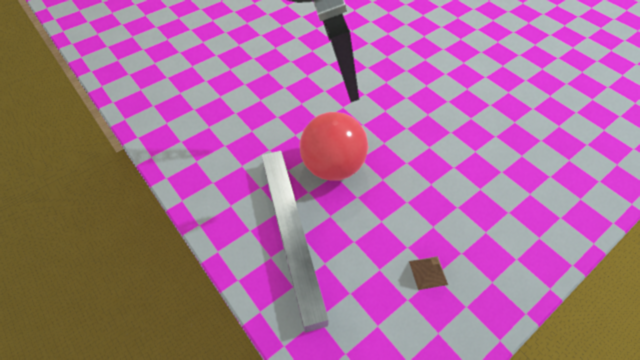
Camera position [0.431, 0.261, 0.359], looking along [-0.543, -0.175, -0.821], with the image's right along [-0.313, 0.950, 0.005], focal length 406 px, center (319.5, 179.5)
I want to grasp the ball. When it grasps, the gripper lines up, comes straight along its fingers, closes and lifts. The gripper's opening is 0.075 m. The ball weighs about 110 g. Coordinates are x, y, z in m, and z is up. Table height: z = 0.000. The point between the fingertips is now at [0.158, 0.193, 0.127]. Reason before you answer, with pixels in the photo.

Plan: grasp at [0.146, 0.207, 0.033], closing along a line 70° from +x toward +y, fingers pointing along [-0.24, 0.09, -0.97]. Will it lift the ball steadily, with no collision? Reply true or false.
Open fingertips: [325, 116] and [383, 149]
Their height above the table: 0.033 m
Way in: clear.
The fingers overlap it by 0.035 m from their tips.
They meet a corner or a slope.
That's too steep for friction to hold.
Answer: false
